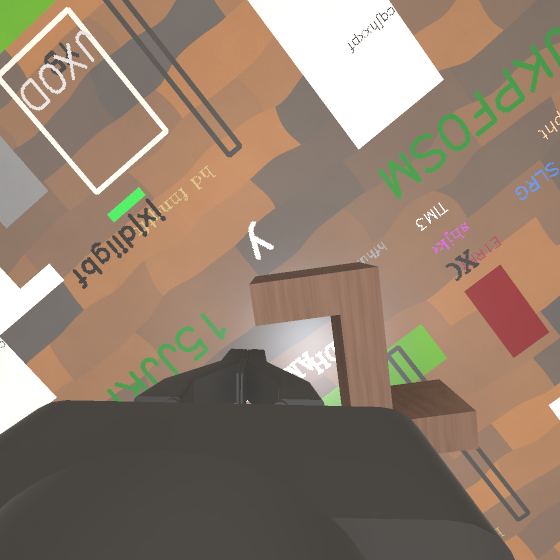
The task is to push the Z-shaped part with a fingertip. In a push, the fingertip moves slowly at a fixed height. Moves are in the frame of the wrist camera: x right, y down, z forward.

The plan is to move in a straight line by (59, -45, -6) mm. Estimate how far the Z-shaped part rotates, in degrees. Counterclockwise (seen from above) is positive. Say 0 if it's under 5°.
-34

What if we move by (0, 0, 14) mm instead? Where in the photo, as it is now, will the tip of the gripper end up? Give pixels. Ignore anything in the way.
(249, 360)
